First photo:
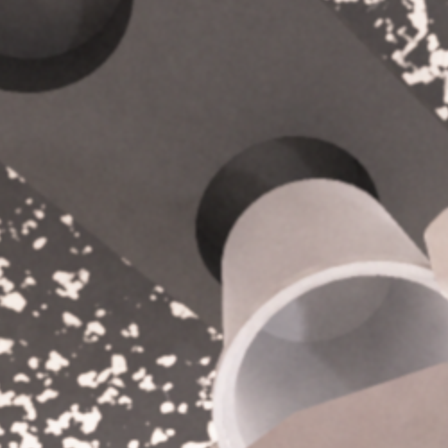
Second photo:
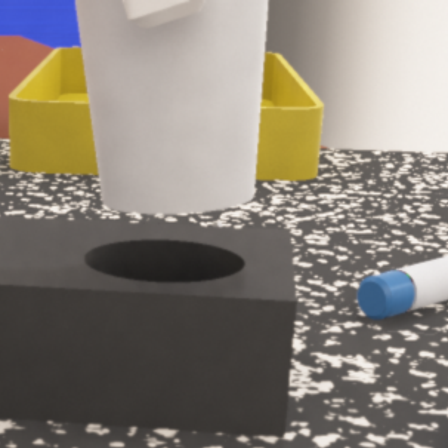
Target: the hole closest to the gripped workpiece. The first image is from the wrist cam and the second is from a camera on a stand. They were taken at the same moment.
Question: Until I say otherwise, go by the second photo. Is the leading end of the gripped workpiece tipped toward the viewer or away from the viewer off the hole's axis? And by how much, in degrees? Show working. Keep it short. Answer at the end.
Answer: If it were straight, the gripped workpiece would be seen about 78° from end-on
It's seen about 79° from end-on
Its tail end leans 79 - 78 = 1° away from the viewer, so its leading end points toward the viewer
Answer: 1° toward
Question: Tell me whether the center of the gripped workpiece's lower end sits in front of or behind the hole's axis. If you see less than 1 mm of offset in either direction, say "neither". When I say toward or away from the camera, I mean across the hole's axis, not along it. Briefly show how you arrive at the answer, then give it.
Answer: The second photo: leading end at (177, 198), hole at (164, 259)
The first photo: leading end at (312, 264), hole at (289, 223)
Let g be the gap along the axis, d the offset away from the second photo's camera, and s the offset to the right in the second photo
s ≈ 2.0 mm
In the second photo it looks 10.7 mm out along the axis: 0.97 g + 0.26 d = 10.7
In the first photo it looks 0.8 mm across the axis (right is positive): 0.9 d + 0.45 s = 0.8
Solving: g = 11.1 mm, d = -0.1 mm
Answer: neither
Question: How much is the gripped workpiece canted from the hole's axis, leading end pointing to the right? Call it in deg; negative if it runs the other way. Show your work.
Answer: Leading end at (177, 198)
20 mm back along its center line: (174, 79)
If it were straight, that would be at (183, 79)
The difference has a component of 9.2 px to the left
At about 5.95 px/mm, that's 9.2 / 5.95 = 1.5 mm
Its tail end leans asin(1.5 / 20) = 4° that way, so its leading end points to the right
Answer: 4
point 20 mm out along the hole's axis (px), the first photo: (315, 285)
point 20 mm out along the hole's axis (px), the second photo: (168, 146)
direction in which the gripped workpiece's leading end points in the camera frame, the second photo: [0.06, 0.92, 0.38]
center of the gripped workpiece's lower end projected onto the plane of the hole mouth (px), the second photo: (175, 260)
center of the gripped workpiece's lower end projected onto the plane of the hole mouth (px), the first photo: (298, 231)
